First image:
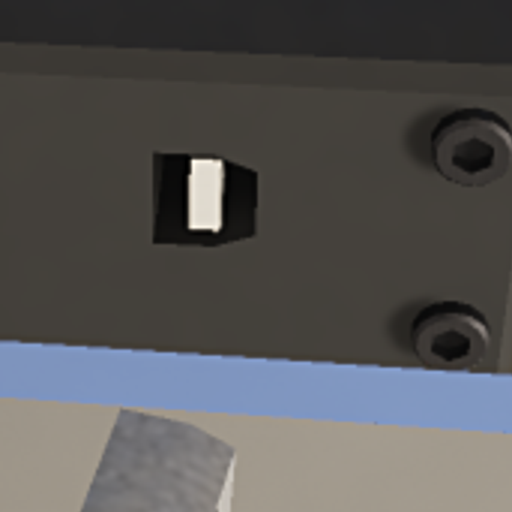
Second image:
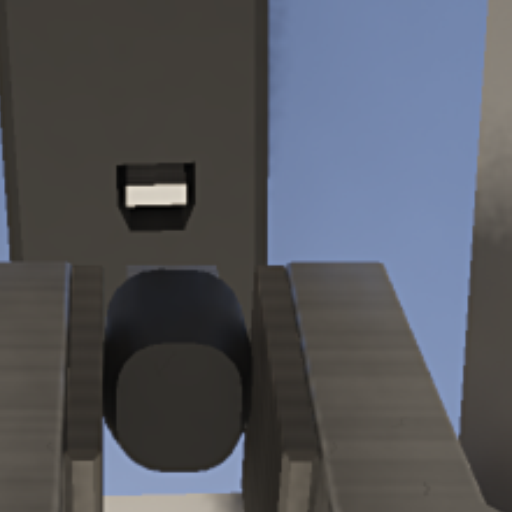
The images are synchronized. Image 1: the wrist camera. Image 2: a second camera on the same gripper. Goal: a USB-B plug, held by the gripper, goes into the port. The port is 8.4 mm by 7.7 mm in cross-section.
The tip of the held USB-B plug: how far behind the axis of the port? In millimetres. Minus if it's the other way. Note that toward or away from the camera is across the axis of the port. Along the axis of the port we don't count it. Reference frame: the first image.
-0.8
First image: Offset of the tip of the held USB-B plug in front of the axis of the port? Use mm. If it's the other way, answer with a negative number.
0.8
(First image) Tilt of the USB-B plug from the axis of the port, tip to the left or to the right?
right
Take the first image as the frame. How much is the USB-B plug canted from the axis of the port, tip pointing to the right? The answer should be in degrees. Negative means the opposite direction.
10
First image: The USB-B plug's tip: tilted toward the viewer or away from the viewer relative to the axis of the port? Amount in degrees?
1 degree toward
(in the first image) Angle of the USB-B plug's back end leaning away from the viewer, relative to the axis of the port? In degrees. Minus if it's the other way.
1
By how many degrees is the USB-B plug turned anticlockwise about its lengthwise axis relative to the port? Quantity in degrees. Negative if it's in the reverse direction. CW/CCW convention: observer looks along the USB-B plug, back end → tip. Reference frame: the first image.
-2
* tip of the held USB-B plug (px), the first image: (176, 465)
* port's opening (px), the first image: (204, 201)
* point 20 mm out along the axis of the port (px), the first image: (185, 384)
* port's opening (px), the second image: (156, 197)
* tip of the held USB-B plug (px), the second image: (171, 304)
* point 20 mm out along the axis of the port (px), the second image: (160, 269)
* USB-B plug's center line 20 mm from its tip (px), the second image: (175, 367)
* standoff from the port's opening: 28.3 mm
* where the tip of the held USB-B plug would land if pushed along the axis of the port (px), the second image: (164, 197)
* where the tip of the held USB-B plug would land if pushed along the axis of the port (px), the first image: (204, 192)
